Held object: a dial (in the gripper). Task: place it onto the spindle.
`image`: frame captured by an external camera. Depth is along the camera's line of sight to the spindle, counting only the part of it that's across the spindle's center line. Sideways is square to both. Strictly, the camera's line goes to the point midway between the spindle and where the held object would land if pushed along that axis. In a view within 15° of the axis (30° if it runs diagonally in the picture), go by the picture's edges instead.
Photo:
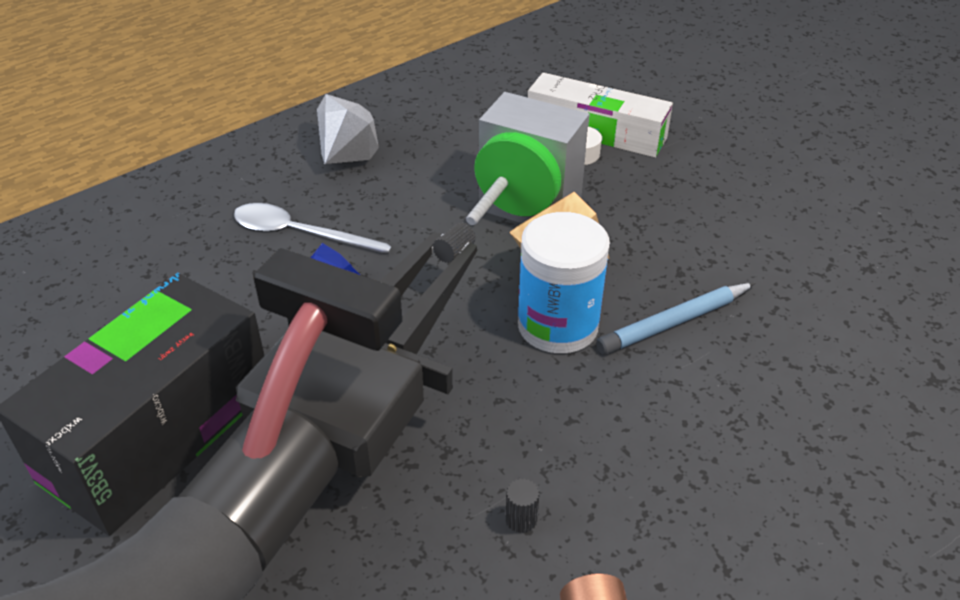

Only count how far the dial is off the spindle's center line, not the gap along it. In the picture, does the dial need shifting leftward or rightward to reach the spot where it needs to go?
It needs shifting leftward.
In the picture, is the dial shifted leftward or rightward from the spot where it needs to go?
It's shifted rightward.
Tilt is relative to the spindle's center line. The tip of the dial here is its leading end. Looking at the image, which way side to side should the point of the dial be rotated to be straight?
Left
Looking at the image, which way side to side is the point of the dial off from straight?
Right
